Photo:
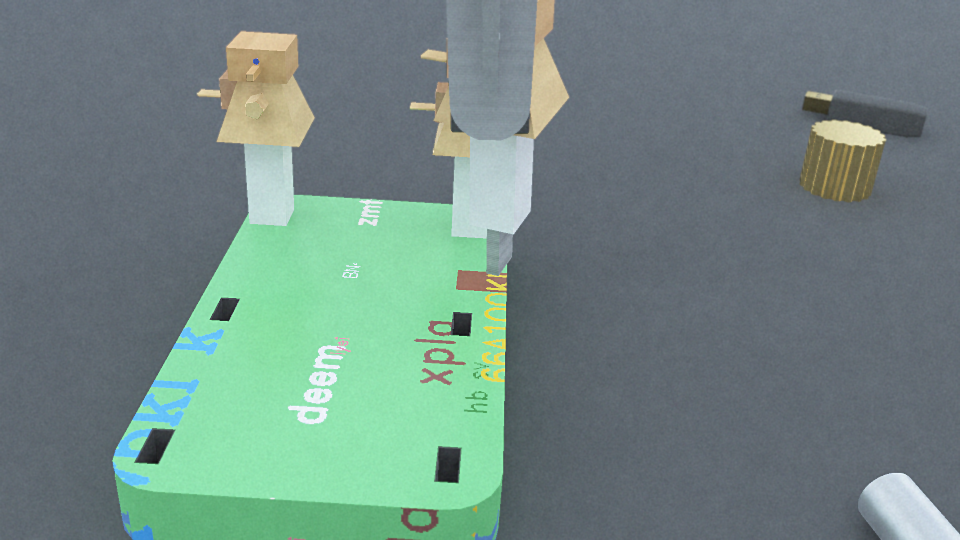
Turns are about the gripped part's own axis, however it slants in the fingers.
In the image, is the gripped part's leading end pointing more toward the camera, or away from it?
Away
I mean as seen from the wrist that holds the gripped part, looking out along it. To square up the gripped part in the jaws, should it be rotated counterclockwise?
Yes
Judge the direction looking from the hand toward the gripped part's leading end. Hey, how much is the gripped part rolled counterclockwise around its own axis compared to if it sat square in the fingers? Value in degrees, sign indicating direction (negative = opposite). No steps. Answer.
-20.1
